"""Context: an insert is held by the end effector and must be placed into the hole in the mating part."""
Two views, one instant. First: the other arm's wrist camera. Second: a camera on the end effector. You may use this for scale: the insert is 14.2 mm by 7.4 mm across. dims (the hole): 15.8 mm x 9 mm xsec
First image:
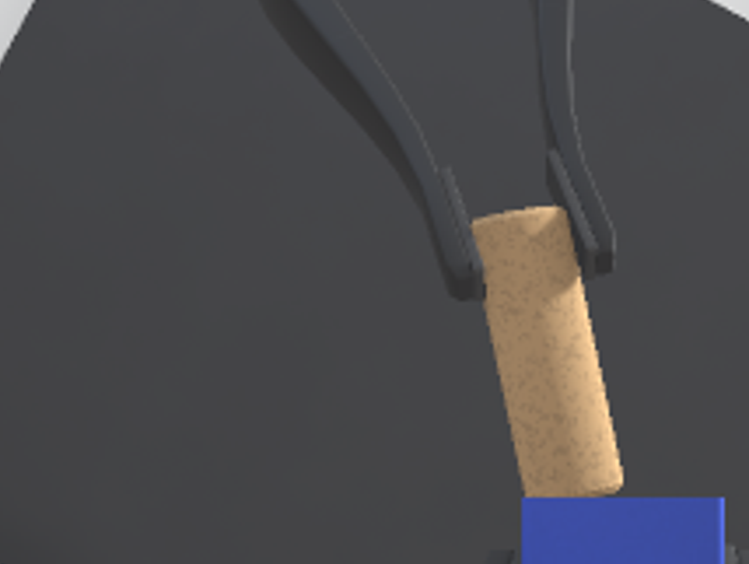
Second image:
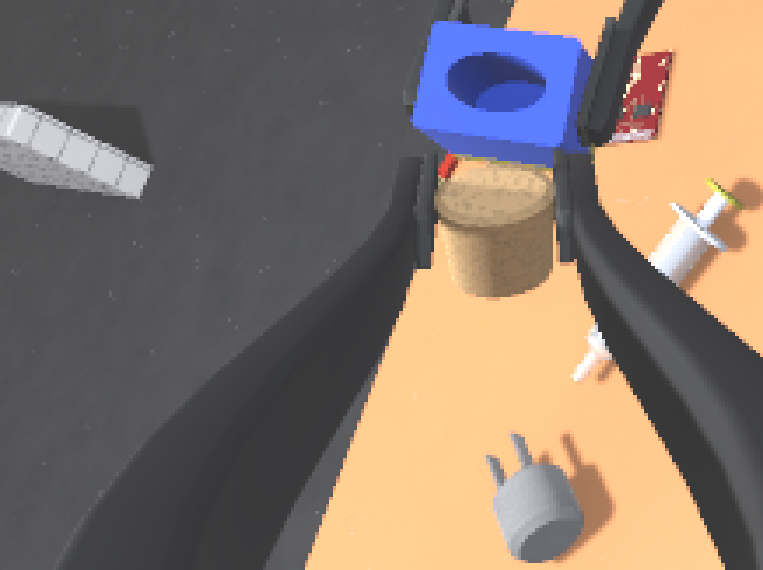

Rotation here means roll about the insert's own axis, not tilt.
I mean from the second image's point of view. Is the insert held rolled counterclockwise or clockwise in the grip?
counterclockwise
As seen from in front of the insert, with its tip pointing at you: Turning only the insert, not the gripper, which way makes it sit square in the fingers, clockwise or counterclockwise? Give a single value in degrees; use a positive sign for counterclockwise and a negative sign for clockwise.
5
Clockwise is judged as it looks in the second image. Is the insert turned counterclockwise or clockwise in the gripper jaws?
counterclockwise
